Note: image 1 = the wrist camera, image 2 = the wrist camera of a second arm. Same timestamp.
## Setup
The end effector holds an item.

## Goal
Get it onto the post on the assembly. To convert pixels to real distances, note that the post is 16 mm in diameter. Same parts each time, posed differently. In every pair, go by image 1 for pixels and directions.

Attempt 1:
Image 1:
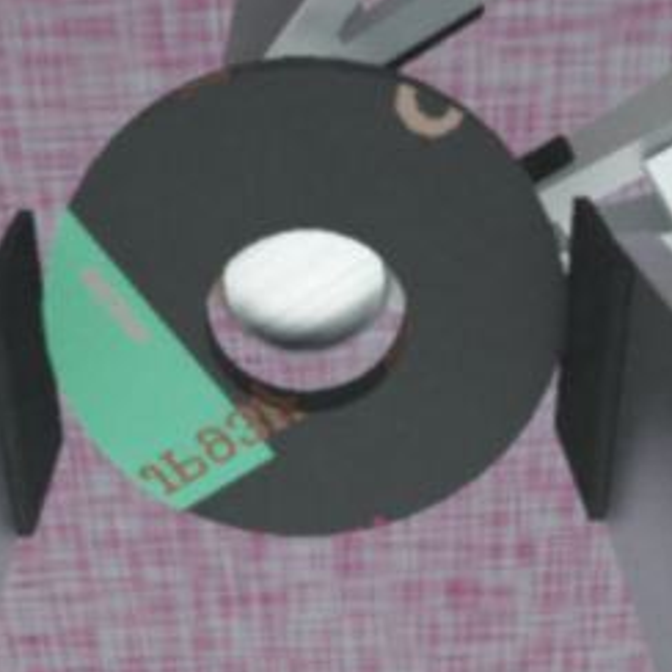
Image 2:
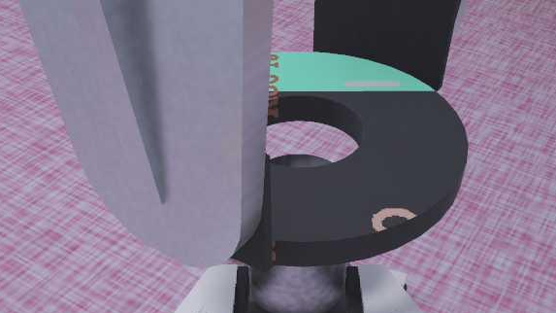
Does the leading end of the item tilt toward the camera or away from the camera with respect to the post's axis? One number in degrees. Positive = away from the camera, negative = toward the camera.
0
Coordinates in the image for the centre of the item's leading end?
[306, 304]
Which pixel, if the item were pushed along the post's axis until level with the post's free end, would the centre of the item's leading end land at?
[305, 280]

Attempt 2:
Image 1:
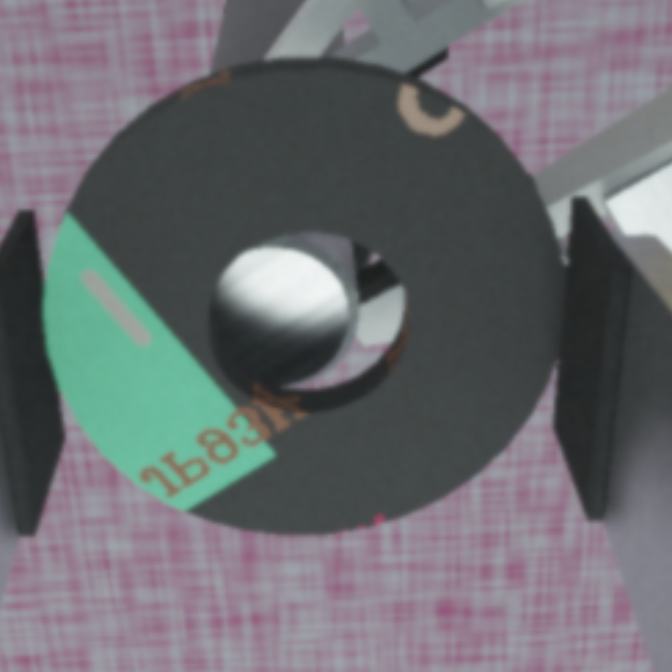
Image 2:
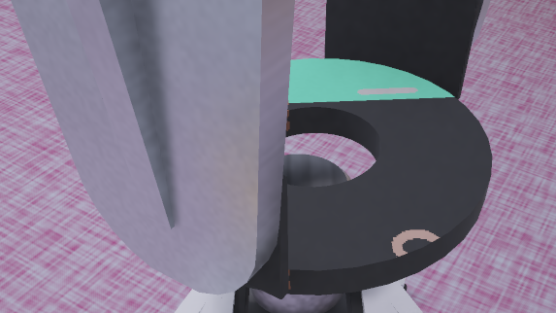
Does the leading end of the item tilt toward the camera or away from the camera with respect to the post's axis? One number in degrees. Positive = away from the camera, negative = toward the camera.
-1
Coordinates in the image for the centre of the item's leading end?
[306, 304]
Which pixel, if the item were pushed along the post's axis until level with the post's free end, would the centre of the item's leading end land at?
[305, 277]

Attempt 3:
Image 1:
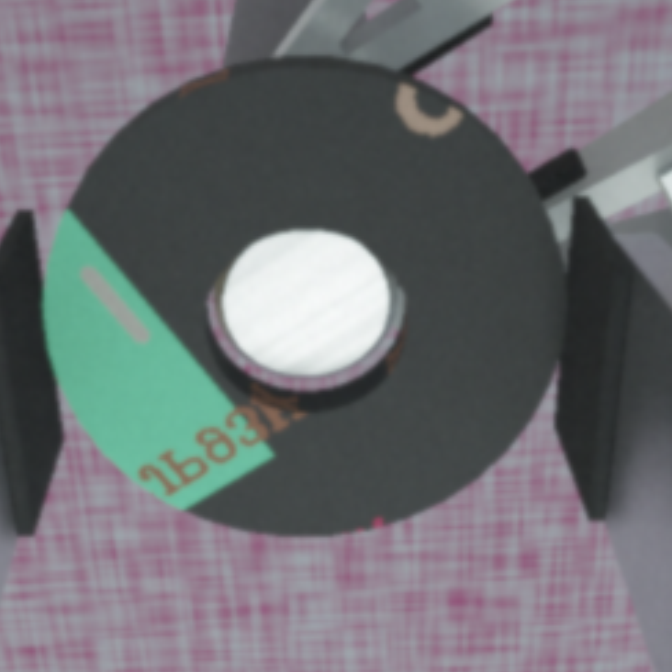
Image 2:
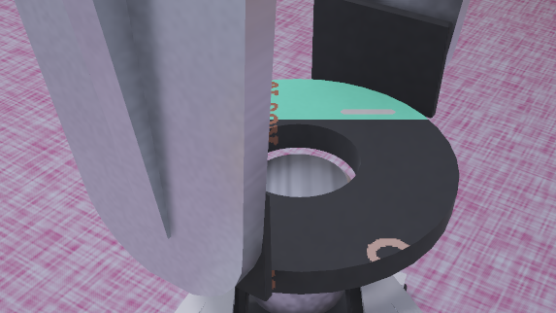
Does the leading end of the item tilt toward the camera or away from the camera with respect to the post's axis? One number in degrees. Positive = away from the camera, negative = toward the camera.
0
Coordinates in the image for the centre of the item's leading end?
[306, 304]
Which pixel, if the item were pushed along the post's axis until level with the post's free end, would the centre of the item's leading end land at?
[306, 304]

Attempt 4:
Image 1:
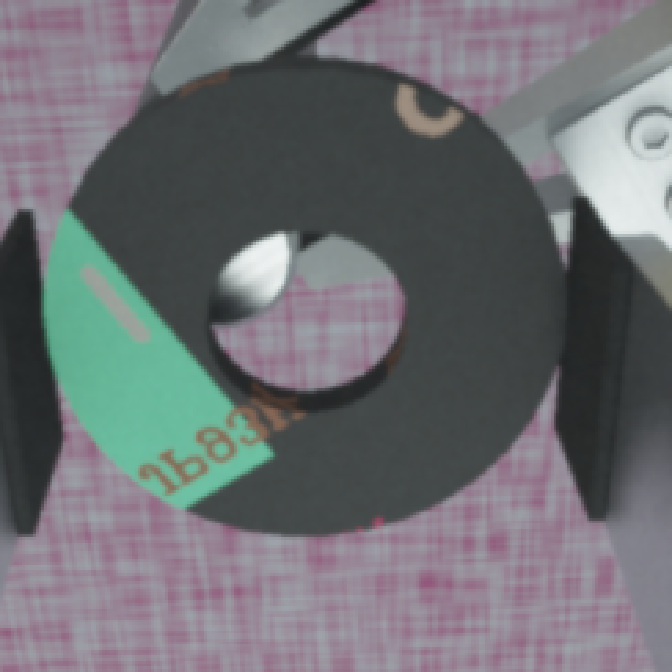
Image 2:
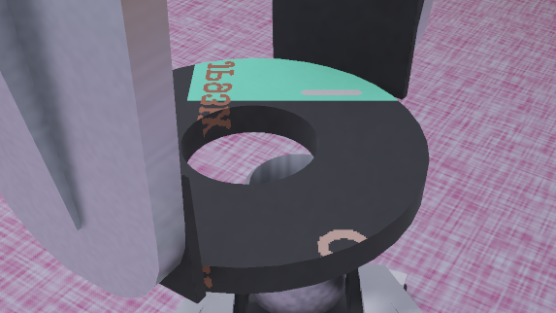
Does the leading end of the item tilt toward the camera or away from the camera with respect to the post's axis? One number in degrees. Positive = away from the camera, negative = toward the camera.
0
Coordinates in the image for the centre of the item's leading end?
[306, 304]
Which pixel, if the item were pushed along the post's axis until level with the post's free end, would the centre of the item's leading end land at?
[305, 271]

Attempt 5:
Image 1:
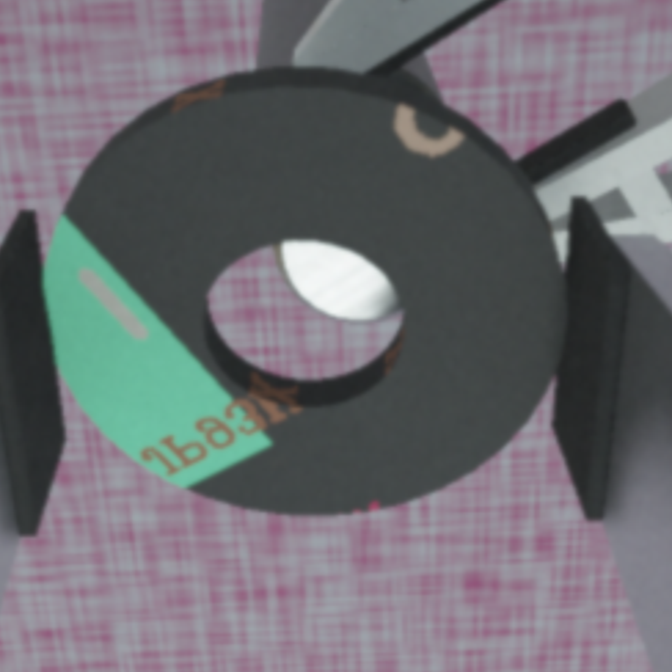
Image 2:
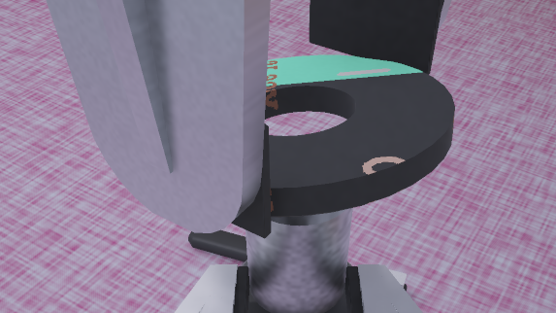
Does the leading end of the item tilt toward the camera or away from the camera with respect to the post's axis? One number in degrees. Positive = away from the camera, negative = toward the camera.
-9
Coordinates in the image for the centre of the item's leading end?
[306, 301]
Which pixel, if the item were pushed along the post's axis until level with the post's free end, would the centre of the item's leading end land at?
[305, 283]

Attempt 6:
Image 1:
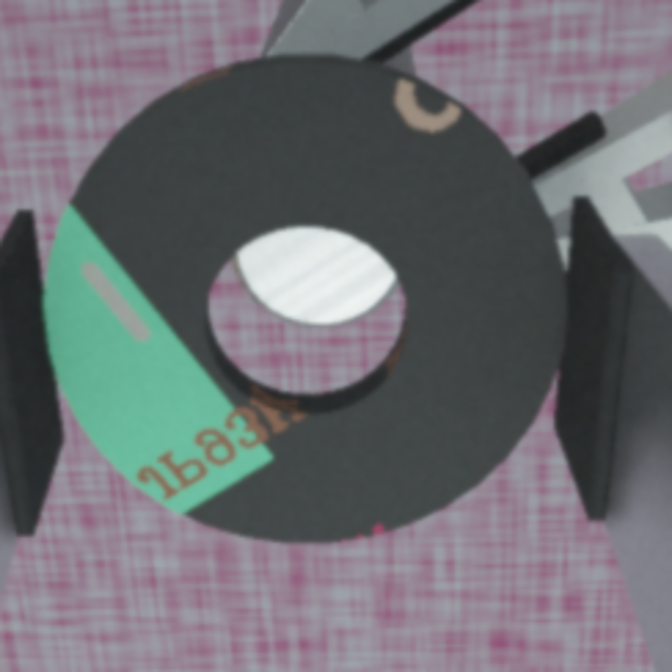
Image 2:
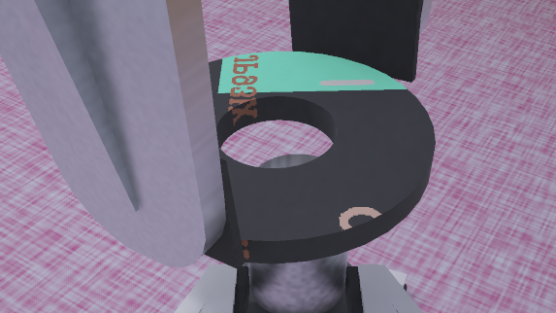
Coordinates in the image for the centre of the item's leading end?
[306, 306]
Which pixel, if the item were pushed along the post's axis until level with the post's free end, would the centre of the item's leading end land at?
[308, 294]
